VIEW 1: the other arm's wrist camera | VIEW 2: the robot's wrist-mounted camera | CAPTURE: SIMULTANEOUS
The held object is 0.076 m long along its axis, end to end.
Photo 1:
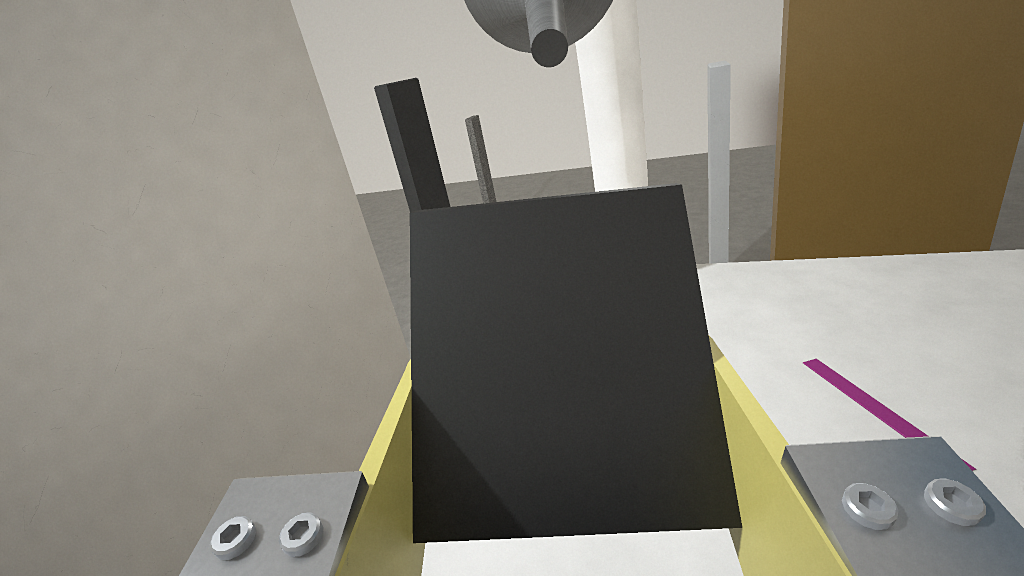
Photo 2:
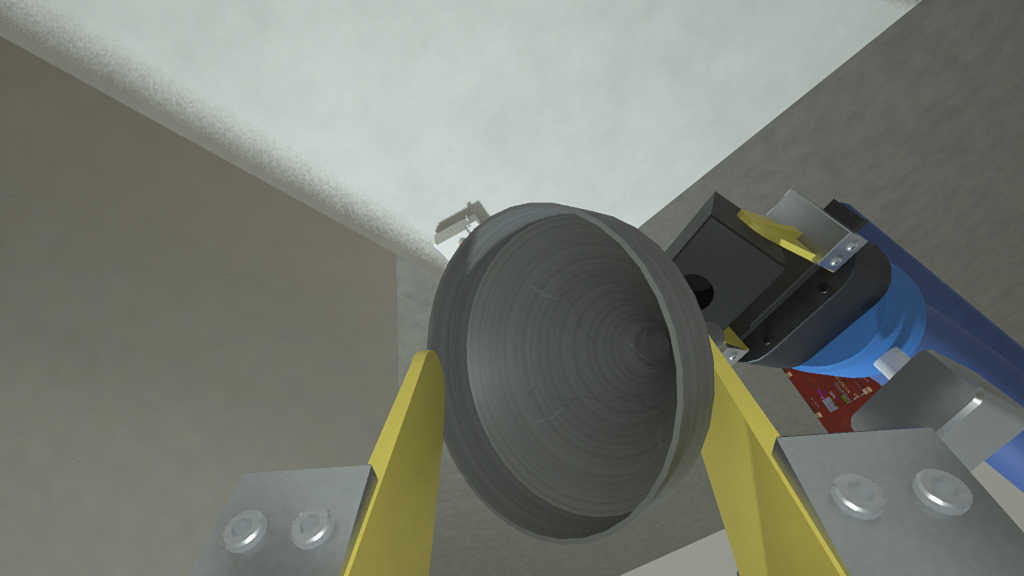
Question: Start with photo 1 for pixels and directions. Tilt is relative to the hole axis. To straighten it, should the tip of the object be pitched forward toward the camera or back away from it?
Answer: The tip should be pitched back away from the camera.
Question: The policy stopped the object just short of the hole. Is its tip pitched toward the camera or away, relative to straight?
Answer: Its tip is pitched toward the camera.
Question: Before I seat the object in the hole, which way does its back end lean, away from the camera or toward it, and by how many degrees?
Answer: Away from the camera, by 27 degrees.
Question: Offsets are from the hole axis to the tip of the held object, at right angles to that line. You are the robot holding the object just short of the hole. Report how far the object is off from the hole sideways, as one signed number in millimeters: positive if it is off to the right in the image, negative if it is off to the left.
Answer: +6 mm
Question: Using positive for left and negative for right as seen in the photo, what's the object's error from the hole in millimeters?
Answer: -6 mm
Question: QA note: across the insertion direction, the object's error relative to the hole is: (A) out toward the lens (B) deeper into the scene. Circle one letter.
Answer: A
